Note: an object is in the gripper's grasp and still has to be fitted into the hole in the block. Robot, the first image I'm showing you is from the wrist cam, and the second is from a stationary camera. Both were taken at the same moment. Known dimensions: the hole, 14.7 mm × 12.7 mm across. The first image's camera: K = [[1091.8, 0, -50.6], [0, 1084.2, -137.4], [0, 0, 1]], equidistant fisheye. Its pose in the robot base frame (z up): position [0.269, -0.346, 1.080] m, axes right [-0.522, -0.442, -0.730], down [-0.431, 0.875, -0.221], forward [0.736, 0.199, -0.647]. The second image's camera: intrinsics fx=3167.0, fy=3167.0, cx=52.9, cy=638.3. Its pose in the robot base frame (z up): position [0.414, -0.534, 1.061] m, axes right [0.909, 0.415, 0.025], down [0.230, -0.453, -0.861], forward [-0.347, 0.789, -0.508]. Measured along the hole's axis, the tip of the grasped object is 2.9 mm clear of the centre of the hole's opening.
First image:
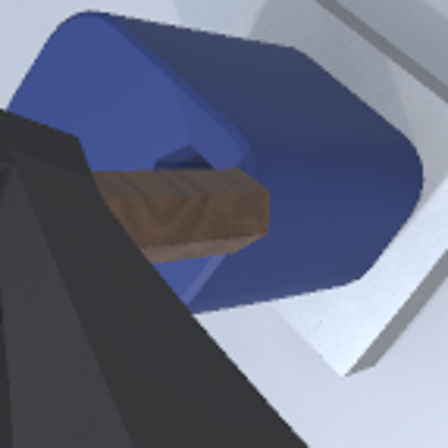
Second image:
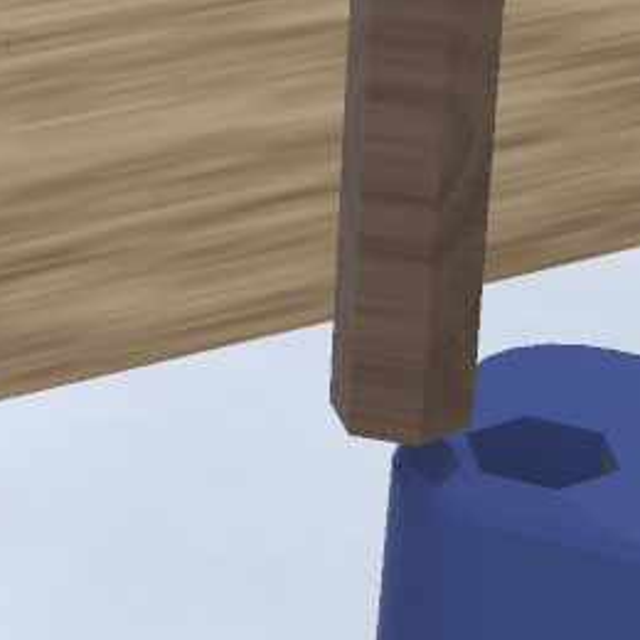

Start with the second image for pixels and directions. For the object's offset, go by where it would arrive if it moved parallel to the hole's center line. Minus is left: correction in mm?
13 mm

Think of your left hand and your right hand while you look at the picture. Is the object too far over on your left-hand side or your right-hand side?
It's too far over on the left-hand side.

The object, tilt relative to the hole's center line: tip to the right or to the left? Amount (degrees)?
1.3 degrees right

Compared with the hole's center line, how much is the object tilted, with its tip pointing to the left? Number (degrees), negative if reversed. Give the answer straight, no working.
-1.3

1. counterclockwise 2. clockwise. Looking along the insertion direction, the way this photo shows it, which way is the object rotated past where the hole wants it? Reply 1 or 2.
1

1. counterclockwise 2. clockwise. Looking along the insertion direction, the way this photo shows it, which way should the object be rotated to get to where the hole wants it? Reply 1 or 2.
2

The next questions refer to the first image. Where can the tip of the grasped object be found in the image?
(238, 210)

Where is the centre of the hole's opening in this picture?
(182, 188)

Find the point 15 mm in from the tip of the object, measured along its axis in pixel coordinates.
(184, 214)

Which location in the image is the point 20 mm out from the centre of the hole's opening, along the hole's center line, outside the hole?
(105, 188)

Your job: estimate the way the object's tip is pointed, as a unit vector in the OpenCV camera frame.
[0.72, 0.21, 0.66]

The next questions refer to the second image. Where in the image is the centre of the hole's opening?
(542, 451)

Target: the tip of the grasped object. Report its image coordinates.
(400, 416)

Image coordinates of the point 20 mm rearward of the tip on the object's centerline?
(413, 208)

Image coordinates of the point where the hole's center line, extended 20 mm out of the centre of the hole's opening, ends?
(565, 246)

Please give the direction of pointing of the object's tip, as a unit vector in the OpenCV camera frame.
[0.00, 0.87, 0.50]

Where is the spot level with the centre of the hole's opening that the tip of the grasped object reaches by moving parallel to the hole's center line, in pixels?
(397, 445)

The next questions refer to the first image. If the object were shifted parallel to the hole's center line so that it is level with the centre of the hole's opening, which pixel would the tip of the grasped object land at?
(248, 209)
